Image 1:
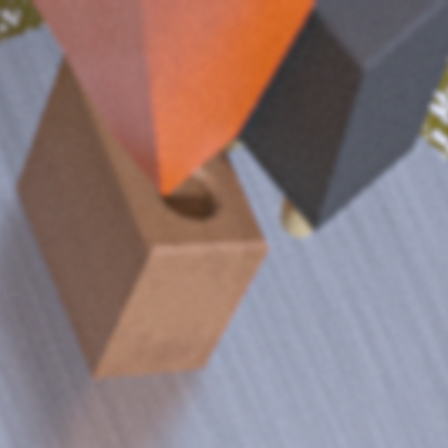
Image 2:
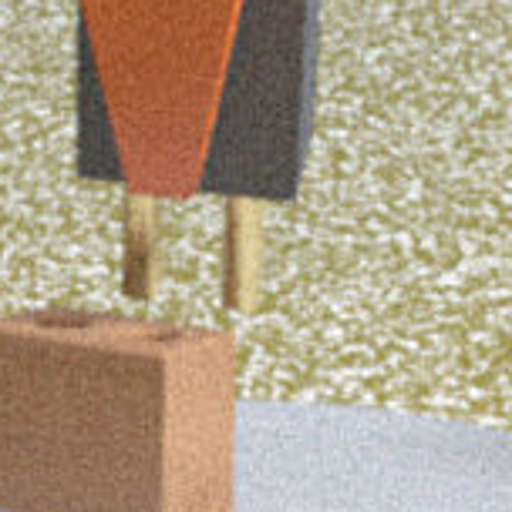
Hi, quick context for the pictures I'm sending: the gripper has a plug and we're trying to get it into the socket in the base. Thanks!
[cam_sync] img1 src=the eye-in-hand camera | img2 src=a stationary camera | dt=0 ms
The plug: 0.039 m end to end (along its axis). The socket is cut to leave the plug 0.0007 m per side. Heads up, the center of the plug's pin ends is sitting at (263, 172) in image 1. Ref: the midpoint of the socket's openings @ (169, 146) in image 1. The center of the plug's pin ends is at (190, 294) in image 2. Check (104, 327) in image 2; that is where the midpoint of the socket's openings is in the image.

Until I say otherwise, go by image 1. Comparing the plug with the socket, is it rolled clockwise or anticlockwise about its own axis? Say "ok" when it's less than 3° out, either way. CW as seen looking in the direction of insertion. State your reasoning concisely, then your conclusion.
Across its bottom, its midline runs from (214, 113) to (311, 231)
Matched to the socket, that would run from (241, 99) to (285, 245)
So it's rolled about 24° anticlockwise
=> Anticlockwise
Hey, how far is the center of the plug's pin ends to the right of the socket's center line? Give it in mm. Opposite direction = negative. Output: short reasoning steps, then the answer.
Bottom at (263, 172), socket at (169, 146)
Gap along the axis ≈ 2.4 mm
Pushed straight in, it lands at (251, 195)
Its miss has a component of 95.7 px to the right
Scale that way ≈ 13.79 px/mm
Offset = 95.7 / 13.79 = 6.9 mm
=> +6.9
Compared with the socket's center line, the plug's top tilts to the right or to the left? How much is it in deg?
7° left
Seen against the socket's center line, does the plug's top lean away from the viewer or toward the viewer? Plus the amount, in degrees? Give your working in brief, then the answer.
If it were straight, the plug would be seen about 49° from end-on
It's seen about 22° from end-on
Its top leans 49 - 22 = 27° toward the viewer, so its bottom points away from the viewer
=> 27° toward
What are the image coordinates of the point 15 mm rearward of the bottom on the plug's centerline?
(282, 84)
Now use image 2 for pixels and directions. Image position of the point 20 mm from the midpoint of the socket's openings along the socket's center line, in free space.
(107, 79)
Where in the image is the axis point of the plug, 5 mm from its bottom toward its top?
(191, 246)
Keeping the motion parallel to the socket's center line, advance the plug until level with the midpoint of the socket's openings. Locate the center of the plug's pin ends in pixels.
(189, 323)
